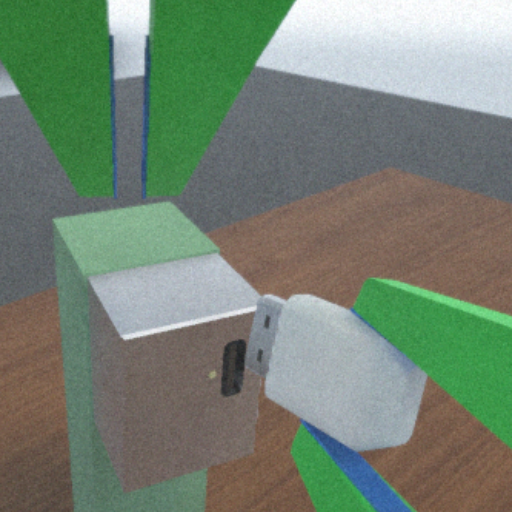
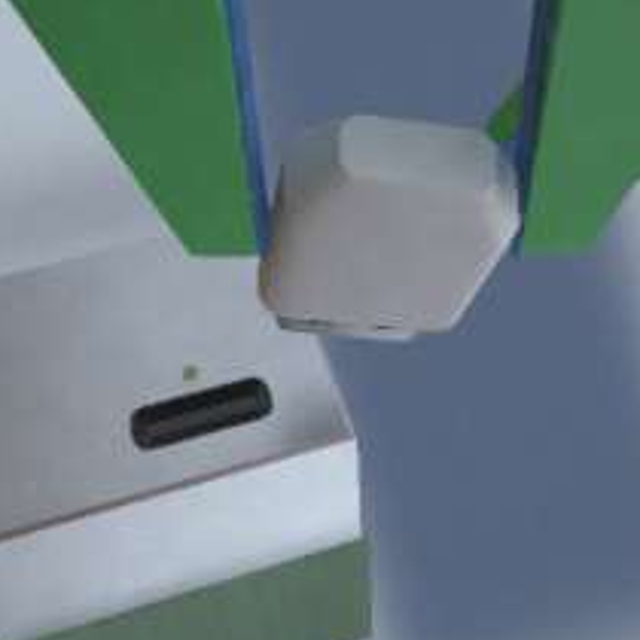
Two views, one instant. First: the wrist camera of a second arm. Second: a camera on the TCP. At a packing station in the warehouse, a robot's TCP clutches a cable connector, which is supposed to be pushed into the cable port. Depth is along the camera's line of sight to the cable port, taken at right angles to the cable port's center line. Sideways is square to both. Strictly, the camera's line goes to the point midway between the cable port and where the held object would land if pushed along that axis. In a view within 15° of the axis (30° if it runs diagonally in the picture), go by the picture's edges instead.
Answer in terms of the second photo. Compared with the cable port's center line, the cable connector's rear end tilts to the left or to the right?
right

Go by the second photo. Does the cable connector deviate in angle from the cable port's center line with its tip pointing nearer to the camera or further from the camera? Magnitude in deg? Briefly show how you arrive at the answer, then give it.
Tip at [346, 313]
30 mm back along its center line: [402, 190]
If it were straight, that would be at [337, 138]
The difference has a component of 51.3 px nearer to the camera
At about 7.62 px/mm, that's 51.3 / 7.62 = 6.7 mm
Its rear end leans asin(6.7 / 30) = 13° that way, so its tip points further from the camera
Answer: further, 13 deg

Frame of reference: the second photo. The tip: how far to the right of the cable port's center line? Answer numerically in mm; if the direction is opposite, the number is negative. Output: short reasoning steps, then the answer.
Tip at [346, 313], cable port at [201, 412]
Gap along the axis ≈ 11.5 mm
Pushed straight in, it lands at [349, 366]
Its miss has a component of 152.6 px to the right
Scale that way ≈ 8.02 px/mm
Offset = 152.6 / 8.02 = 19.0 mm
Answer: 19.0

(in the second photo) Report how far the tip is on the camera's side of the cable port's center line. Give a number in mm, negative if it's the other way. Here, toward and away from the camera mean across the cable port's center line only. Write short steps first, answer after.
The second photo: tip at [346, 313], cable port at [201, 412]
The first photo: tip at [259, 331], cable port at [233, 368]
Let g be the gap along the axis, d the offset away from the second photo's camera, and s the offset to the right in the second photo
s ≈ 19.0 mm
In the second photo it looks 7.2 mm out along the axis: 0.53 g + 0.84 d - 0.1 s = 7.2
In the first photo it looks -2.7 mm out along the axis: 0.74 g - 0.45 d - 0.51 s = -2.7
Solving: g = 11.6 mm, d = 3.5 mm
Answer: -3.5

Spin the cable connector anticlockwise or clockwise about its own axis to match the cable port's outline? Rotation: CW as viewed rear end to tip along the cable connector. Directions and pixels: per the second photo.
anticlockwise

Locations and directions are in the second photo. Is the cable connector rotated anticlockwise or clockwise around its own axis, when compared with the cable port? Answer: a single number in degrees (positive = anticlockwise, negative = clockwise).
-17
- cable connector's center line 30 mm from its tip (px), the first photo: [375, 389]
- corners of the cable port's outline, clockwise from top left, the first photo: [223, 343], [247, 337], [242, 392], [220, 398]
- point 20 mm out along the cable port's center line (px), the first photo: [275, 421]
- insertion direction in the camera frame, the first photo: [-0.35, -0.40, 0.85]
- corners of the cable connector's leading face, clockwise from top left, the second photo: [275, 283], [416, 297], [417, 343], [273, 331]
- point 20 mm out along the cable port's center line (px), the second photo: [178, 319]
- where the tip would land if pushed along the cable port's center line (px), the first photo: [235, 305]

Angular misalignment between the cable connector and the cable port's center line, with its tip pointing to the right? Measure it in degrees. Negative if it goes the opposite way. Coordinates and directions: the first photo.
-16
